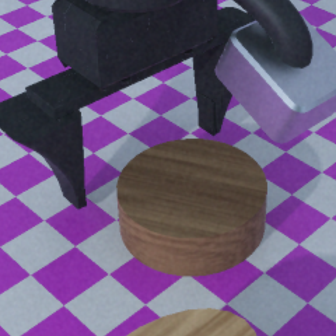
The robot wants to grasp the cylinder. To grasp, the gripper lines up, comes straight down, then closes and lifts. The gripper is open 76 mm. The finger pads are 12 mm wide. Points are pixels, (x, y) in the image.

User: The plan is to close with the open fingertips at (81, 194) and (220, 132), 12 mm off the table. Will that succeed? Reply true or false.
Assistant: false
